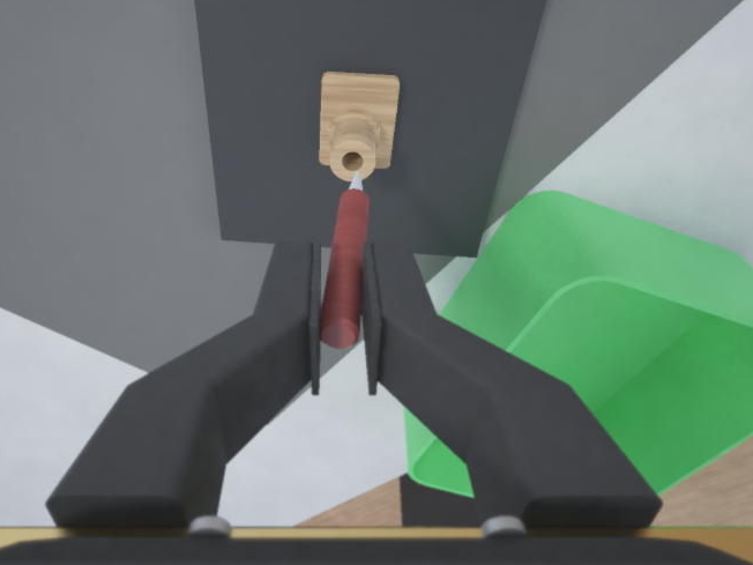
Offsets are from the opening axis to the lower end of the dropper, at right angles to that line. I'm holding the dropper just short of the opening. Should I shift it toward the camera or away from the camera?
I should shift it toward the camera.
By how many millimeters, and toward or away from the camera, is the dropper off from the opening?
1.7 mm away from the camera.
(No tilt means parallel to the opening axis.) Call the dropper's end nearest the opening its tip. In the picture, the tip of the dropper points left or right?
right
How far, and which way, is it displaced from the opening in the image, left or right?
2.1 mm right
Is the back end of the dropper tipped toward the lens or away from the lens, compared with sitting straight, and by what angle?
Toward the lens, 3°
